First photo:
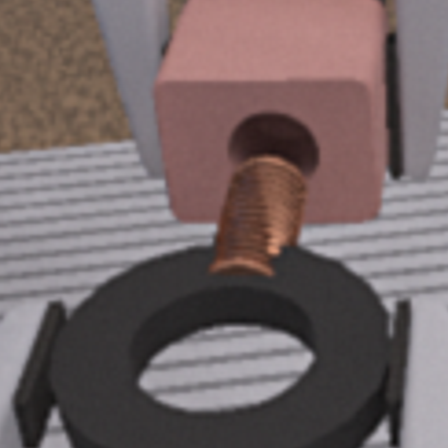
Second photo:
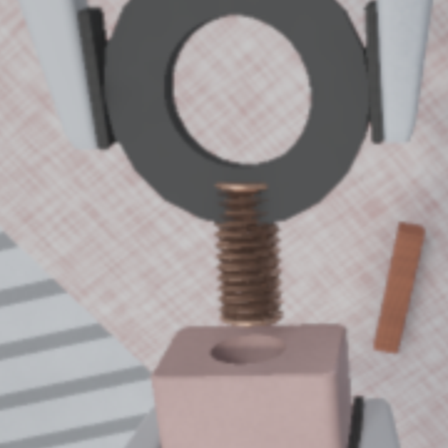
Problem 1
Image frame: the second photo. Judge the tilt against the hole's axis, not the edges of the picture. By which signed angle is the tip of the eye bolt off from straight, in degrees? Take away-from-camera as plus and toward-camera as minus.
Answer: -6.2°
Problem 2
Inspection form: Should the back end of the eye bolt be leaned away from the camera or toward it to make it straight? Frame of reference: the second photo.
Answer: The back end should be leaned 6.2° toward the camera.
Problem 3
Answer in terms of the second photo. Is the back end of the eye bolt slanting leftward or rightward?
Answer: It slants rightward.
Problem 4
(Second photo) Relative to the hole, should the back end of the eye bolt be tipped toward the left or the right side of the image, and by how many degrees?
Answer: Toward the left side, 3.5 degrees
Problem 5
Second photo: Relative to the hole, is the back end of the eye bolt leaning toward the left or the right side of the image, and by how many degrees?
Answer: Toward the right side, 3.5 degrees
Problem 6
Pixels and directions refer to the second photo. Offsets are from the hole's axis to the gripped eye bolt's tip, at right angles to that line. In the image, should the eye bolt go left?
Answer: Yes
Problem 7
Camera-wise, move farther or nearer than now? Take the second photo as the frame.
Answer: Nearer
